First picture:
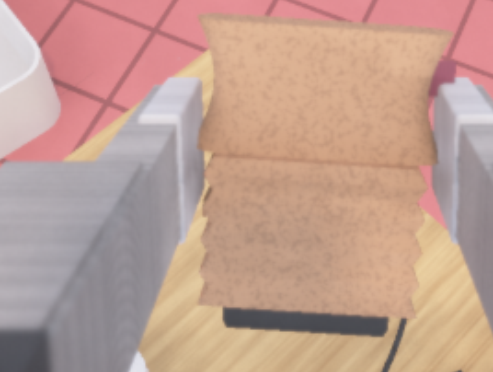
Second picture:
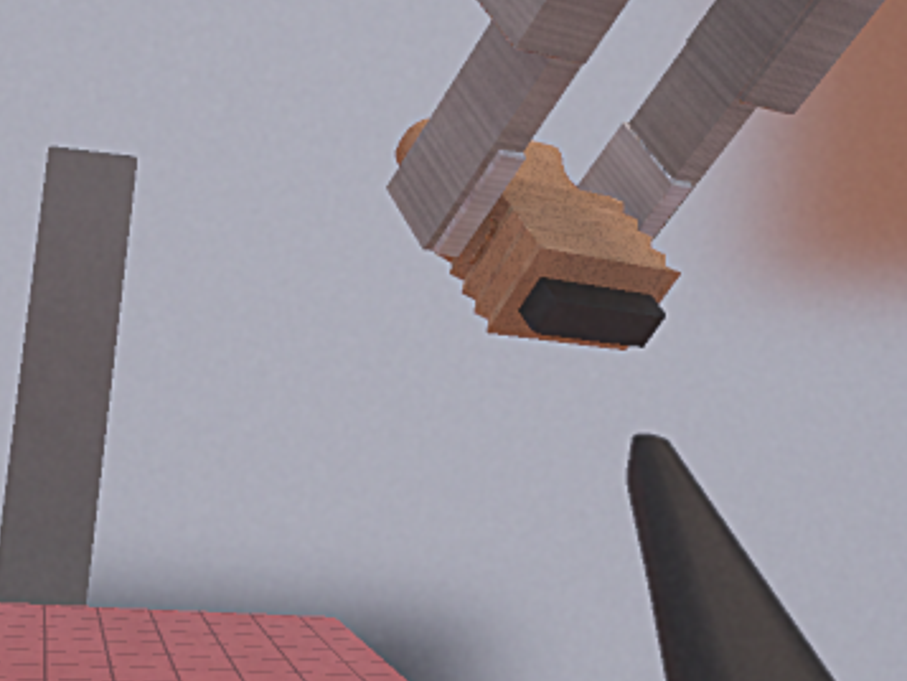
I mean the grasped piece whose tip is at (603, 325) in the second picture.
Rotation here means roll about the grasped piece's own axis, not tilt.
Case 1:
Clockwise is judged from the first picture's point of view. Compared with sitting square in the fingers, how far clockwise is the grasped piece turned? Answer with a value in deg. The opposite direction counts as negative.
-0.4
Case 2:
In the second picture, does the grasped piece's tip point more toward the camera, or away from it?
Toward
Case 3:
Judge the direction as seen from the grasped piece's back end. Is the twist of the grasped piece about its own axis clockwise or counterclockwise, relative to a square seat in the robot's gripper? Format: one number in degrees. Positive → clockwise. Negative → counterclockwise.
-0.4
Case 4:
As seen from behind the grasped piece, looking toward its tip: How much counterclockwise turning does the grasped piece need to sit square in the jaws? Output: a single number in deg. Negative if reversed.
-0.4
